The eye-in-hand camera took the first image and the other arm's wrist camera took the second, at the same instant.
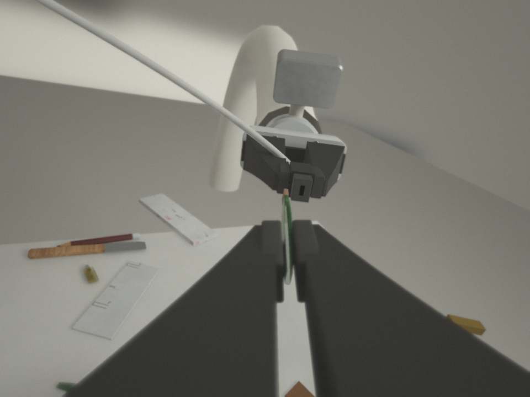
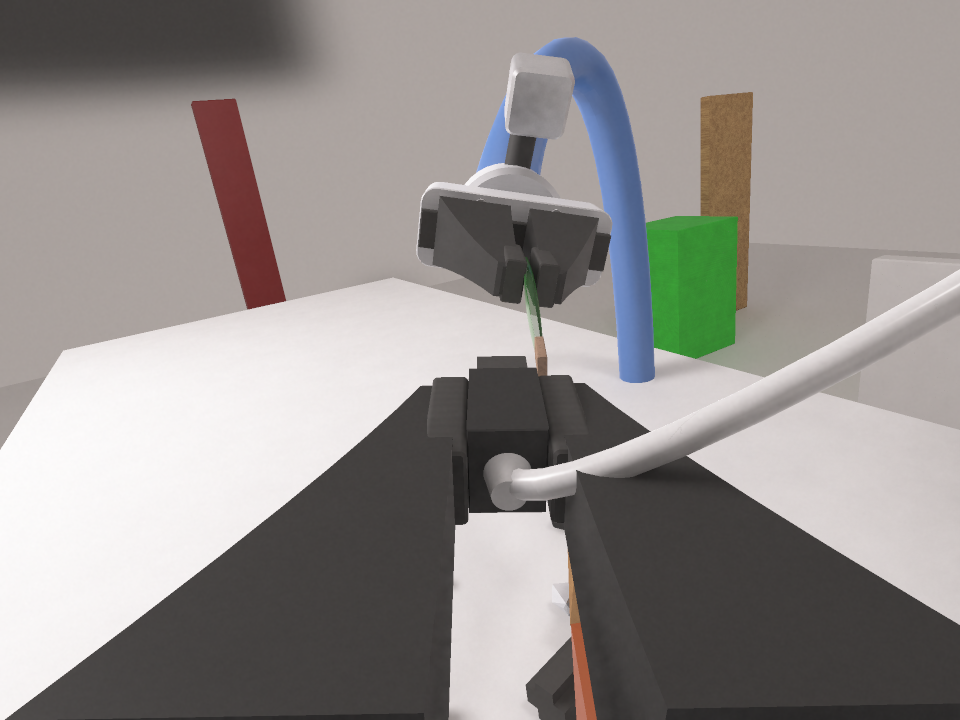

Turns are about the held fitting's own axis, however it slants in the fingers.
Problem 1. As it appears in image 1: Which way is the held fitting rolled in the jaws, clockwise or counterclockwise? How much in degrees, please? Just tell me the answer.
Clockwise, 12 degrees

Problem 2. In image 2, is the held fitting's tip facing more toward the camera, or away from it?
Toward
